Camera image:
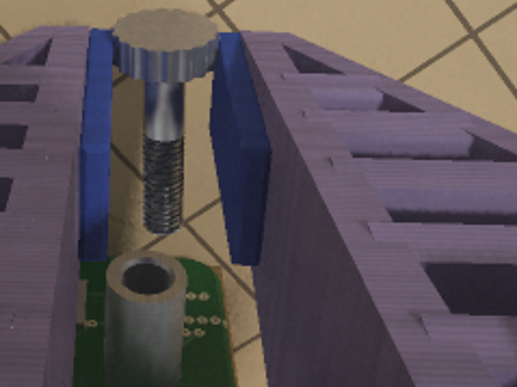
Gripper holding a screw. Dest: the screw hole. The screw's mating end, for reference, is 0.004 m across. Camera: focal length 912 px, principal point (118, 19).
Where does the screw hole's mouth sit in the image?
(146, 275)
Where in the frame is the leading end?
(162, 224)
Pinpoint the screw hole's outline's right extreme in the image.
(170, 277)
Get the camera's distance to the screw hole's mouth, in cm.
10.2 cm
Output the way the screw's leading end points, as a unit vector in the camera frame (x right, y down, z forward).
[0.01, 0.92, 0.40]
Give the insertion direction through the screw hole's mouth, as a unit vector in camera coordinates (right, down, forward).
[-0.03, 0.92, 0.40]
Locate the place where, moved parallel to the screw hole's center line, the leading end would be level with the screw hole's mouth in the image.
(158, 304)
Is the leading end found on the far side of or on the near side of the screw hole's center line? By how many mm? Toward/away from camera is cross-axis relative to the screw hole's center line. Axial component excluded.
4 mm to the near side
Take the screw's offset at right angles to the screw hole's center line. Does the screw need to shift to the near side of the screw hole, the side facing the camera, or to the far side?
far
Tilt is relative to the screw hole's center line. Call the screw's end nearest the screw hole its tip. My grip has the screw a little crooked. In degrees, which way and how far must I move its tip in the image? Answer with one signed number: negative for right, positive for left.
2°
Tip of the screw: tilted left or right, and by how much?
Right by 2°
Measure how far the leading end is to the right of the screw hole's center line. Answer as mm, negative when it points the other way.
+1
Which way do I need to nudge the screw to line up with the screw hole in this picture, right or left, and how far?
Left, 1 mm
